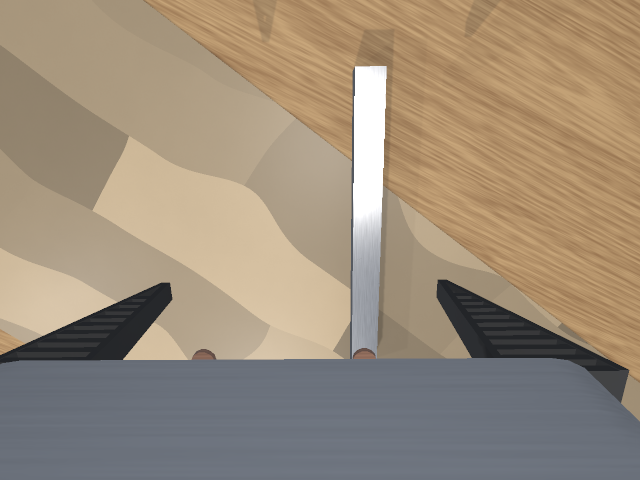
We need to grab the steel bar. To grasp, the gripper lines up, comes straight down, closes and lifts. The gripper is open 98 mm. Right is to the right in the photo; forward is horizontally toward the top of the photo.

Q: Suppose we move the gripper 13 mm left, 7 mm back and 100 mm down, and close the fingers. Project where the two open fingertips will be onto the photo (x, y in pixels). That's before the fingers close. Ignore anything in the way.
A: (214, 233) and (371, 231)

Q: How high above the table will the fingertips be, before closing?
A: 4 mm

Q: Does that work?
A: No

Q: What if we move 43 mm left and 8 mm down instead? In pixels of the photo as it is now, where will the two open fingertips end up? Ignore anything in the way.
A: (71, 281) and (320, 278)

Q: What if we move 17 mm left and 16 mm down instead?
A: (146, 273) and (384, 271)

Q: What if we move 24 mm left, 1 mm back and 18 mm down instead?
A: (130, 275) and (365, 272)

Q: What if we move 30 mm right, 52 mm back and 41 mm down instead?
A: (272, 351) and (466, 350)

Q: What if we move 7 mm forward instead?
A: (169, 273) and (438, 270)

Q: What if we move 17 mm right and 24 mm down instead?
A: (232, 267) and (462, 264)
